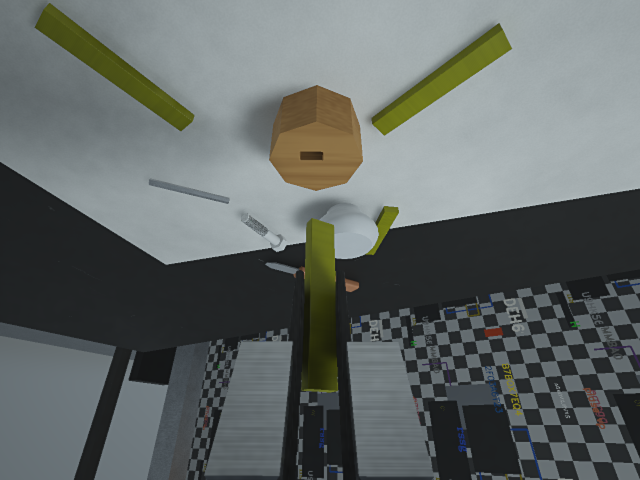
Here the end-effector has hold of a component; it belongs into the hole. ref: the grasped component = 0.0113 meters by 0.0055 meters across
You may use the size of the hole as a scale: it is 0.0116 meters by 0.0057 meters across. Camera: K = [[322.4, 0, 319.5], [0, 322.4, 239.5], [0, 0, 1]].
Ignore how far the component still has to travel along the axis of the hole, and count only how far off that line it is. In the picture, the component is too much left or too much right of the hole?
Too much right
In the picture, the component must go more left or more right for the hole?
More left
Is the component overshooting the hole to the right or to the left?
right
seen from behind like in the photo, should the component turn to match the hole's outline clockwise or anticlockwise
anticlockwise
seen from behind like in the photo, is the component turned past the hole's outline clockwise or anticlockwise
clockwise
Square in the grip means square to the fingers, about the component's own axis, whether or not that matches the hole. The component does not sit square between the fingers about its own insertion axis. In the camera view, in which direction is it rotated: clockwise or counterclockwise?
Clockwise
